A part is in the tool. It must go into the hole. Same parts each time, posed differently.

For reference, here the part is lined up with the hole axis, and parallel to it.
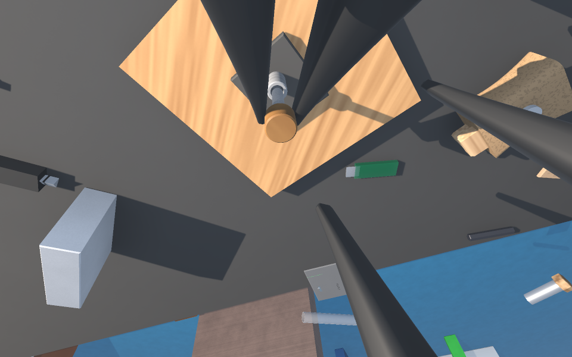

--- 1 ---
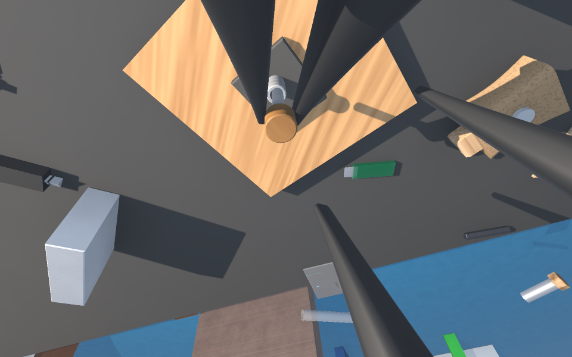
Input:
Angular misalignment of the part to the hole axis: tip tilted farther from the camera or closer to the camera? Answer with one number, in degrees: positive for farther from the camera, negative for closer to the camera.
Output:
0

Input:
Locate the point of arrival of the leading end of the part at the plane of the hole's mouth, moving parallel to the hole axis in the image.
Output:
(277, 89)

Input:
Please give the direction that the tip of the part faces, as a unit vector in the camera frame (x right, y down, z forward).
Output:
[-0.06, -0.61, 0.79]

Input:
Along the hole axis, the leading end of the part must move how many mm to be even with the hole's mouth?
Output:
4.2 mm

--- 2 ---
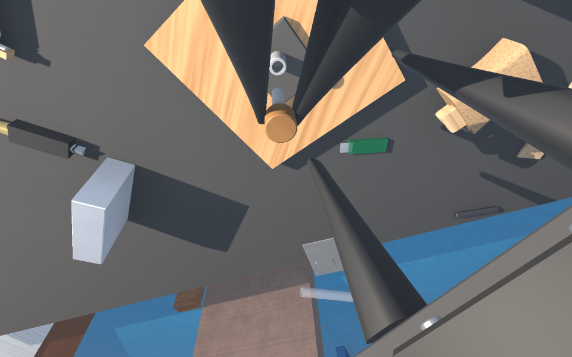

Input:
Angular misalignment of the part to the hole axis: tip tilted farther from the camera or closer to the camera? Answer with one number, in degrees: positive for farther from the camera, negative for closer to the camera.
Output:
0

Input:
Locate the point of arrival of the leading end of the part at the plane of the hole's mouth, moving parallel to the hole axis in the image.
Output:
(276, 71)

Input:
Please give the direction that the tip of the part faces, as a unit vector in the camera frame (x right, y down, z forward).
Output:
[-0.06, -0.61, 0.79]

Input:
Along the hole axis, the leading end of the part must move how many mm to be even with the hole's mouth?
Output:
29.4 mm

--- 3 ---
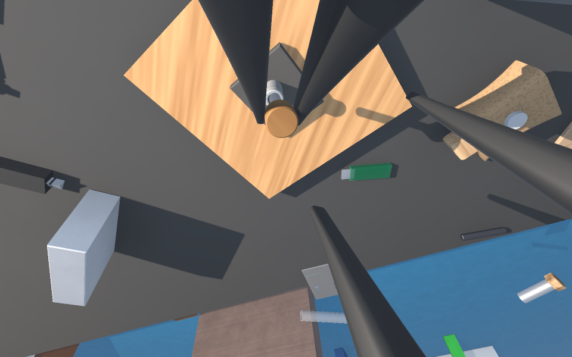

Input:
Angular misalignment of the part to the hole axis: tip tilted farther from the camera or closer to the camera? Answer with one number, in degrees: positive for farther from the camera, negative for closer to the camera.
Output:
8

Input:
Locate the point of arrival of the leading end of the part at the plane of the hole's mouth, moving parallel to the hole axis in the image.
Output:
(274, 93)

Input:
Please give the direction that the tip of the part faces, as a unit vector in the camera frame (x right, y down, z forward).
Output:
[-0.11, -0.49, 0.87]

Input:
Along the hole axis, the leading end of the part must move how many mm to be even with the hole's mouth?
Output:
5.8 mm

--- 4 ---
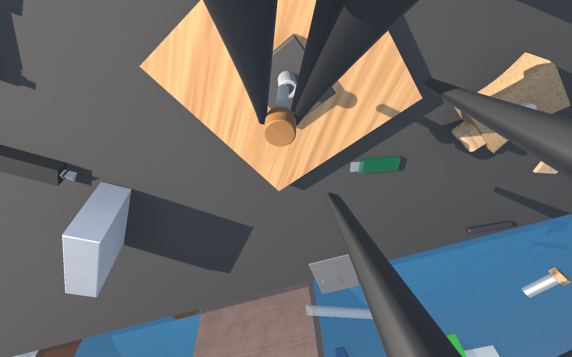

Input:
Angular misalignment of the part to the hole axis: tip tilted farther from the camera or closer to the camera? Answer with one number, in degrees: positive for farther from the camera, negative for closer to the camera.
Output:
-5

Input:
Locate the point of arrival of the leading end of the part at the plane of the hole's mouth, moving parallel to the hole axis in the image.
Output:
(282, 80)

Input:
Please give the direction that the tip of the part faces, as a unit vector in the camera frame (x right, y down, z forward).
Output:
[0.03, -0.69, 0.72]

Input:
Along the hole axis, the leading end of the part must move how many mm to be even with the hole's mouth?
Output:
10.6 mm

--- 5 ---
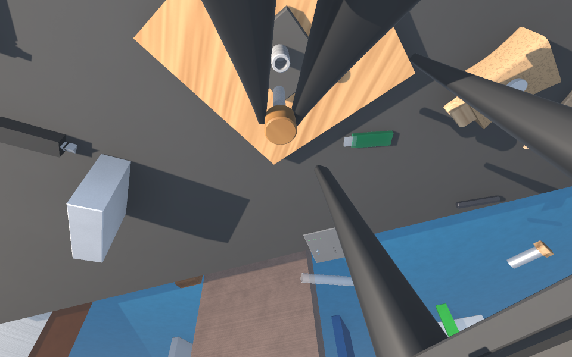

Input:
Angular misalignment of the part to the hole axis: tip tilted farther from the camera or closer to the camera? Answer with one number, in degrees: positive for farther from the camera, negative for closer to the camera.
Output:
2

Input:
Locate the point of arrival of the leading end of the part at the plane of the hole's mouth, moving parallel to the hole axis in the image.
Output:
(277, 72)

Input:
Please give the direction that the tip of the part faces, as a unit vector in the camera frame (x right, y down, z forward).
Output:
[-0.04, -0.65, 0.76]

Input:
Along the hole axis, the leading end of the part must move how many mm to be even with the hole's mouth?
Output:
20.0 mm
